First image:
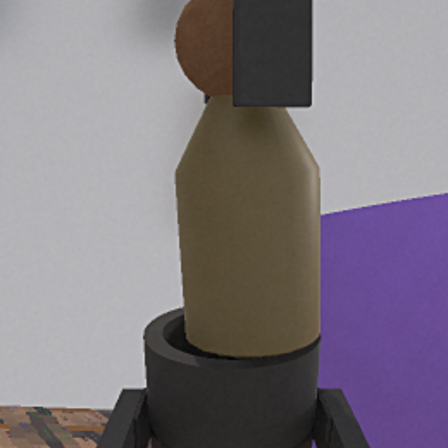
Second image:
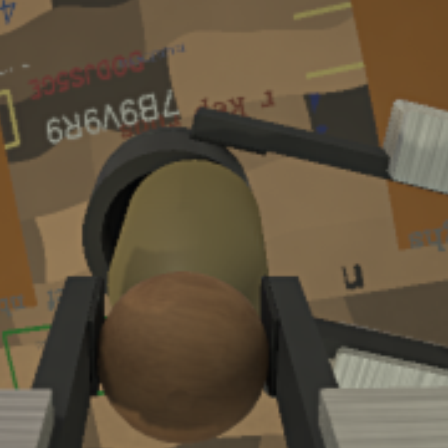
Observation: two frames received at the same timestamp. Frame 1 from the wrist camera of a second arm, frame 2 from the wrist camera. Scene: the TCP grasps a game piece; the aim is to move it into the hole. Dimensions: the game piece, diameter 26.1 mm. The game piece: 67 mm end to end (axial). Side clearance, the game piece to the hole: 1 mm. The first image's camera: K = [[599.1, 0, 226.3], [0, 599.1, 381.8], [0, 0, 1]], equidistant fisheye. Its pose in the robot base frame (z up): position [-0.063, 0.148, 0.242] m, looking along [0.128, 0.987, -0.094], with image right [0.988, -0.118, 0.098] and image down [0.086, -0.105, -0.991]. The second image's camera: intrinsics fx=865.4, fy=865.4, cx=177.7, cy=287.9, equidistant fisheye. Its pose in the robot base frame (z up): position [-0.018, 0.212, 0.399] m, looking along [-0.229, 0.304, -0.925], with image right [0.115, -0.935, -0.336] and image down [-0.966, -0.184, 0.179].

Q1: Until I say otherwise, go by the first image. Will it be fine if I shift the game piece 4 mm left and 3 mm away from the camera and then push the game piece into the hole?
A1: Not yet. Swing the game piece's back end 3° right and 2° toward the camera, pivoting on its leading end. Then make that move, and slide it straight in.
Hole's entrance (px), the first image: (232, 330)
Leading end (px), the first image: (252, 333)
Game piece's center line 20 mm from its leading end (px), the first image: (249, 231)
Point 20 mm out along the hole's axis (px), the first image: (232, 232)
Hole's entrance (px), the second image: (172, 238)
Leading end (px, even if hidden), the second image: (193, 224)
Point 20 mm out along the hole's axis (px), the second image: (171, 273)
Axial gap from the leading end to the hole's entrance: 1 mm
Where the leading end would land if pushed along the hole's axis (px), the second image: (193, 222)
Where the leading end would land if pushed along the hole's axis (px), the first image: (252, 337)
